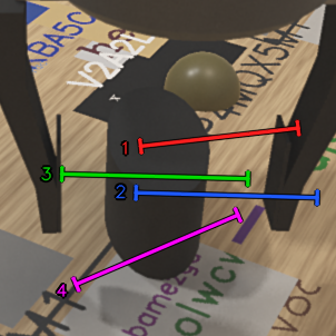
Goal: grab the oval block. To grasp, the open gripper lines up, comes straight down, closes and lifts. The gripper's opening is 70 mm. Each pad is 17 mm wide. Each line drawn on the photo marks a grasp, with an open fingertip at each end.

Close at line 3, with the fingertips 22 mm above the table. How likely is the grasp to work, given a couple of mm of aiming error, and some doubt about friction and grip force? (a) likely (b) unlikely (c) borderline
a
